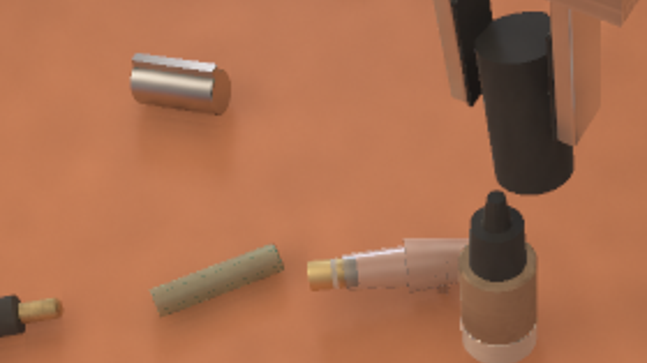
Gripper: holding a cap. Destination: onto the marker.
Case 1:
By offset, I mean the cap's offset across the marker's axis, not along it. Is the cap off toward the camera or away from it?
away
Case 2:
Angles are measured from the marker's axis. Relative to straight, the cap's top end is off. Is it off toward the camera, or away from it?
away
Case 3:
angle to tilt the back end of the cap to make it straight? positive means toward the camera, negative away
+3.3°
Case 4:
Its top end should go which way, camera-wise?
Toward the camera.
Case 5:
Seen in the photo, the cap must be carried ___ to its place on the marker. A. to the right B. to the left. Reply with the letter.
B
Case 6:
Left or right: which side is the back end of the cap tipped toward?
Left
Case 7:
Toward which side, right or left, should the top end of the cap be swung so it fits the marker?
right
